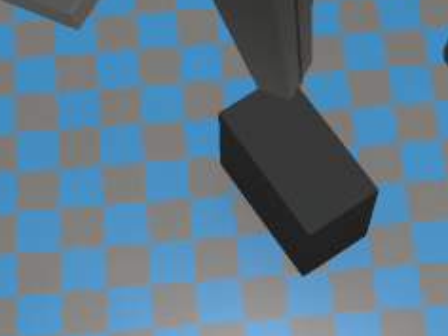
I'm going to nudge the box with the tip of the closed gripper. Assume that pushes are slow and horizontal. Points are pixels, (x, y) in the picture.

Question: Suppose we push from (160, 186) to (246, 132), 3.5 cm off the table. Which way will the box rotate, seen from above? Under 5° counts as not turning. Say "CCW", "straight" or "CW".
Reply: CW
